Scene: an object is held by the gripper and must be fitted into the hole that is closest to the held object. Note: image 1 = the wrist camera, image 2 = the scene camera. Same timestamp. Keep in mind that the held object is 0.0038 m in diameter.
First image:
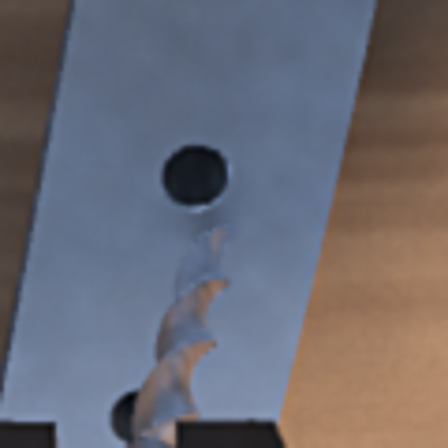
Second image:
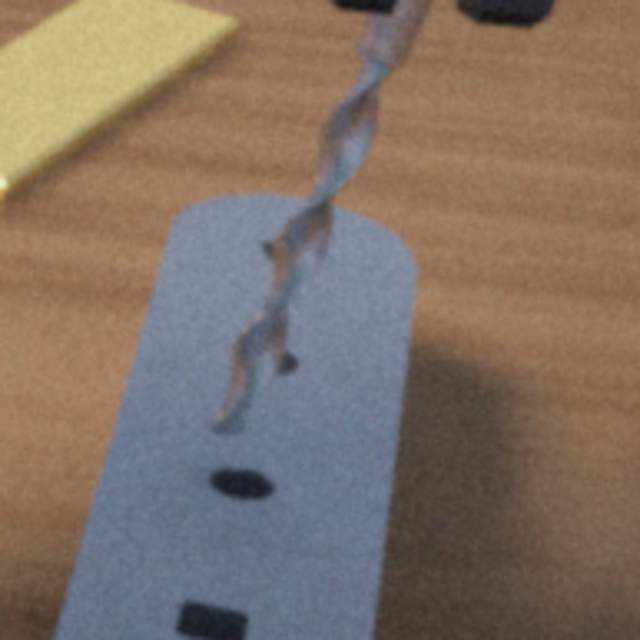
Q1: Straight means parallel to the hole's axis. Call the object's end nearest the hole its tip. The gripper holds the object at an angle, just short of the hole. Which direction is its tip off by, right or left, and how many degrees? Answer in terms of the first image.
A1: Right, 10 degrees

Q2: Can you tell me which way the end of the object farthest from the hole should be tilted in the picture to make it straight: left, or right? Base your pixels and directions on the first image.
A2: Right

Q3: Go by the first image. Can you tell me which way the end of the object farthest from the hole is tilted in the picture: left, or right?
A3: Left

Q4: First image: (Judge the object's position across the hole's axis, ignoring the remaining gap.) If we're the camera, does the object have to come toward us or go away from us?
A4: toward us
